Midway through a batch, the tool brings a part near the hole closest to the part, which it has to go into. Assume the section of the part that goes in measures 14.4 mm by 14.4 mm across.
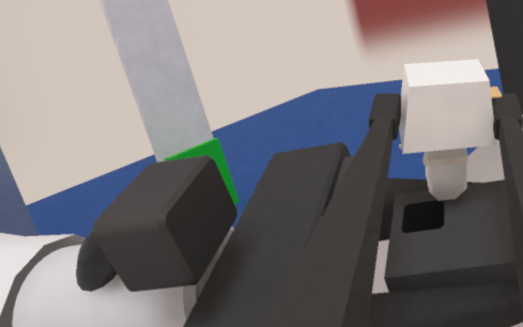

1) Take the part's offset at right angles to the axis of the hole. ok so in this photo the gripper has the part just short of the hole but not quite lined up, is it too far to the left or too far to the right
too far to the right
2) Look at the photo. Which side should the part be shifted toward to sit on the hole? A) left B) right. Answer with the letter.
A
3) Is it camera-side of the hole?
No.
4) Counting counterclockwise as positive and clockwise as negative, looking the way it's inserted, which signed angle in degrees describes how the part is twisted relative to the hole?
9°
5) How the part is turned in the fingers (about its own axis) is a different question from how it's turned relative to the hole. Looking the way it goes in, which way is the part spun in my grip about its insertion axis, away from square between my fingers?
Counterclockwise
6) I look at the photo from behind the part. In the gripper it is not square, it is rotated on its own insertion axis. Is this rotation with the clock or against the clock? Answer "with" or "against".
against
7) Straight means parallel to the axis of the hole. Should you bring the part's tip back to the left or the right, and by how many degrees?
The right, 10°
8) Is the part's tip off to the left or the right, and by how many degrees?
The left, 10°
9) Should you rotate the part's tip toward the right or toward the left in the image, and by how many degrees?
Toward the right, 10°
